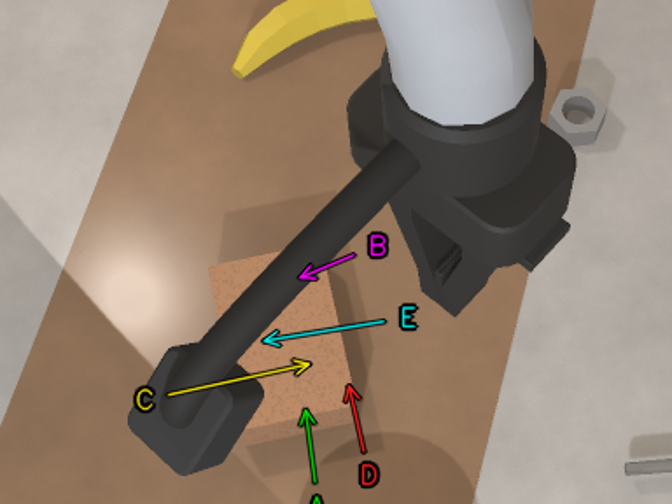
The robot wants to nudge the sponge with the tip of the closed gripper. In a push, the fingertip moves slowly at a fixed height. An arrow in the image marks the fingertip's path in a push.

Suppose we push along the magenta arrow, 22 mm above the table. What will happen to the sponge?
It slides, and turns counterclockwise by about 20° (seen from above).
